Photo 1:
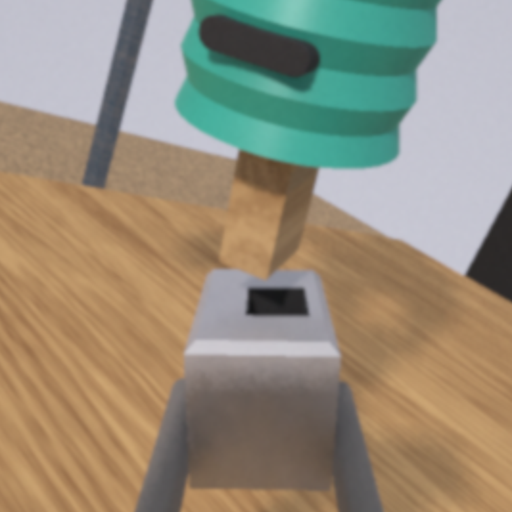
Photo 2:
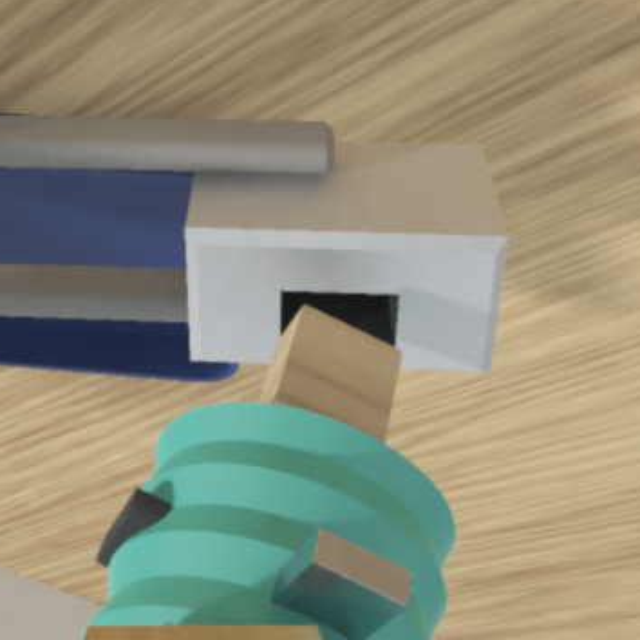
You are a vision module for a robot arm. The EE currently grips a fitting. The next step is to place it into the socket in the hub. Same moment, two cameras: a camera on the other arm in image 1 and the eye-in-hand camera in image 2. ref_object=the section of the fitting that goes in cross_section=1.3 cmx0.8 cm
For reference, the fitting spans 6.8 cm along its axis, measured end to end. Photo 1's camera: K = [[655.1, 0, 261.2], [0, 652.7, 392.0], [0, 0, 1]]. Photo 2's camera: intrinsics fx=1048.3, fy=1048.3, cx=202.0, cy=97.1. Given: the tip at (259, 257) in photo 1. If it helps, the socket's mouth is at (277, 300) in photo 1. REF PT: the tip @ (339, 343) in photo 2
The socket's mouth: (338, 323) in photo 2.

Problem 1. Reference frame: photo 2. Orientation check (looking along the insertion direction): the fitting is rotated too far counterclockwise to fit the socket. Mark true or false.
False

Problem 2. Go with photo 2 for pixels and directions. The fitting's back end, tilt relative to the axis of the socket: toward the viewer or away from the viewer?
Away

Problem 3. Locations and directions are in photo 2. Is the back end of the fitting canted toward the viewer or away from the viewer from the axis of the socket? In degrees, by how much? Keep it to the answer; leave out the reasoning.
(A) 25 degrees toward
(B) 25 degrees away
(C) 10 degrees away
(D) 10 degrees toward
C

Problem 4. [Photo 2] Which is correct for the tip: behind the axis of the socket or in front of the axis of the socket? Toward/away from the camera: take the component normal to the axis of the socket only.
In front

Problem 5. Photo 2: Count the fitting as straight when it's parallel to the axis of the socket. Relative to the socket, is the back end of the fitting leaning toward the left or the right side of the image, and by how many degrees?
Toward the left side, 13 degrees
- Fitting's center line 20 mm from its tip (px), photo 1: (287, 129)
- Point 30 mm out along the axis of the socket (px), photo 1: (282, 99)
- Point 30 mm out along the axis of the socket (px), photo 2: (346, 514)
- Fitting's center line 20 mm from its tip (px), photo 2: (302, 490)
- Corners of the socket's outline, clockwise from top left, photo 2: (280, 290), (399, 294), (394, 355), (280, 350)
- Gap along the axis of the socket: 7 mm
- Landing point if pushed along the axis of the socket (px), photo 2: (338, 305)
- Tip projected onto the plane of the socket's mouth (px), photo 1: (259, 300)
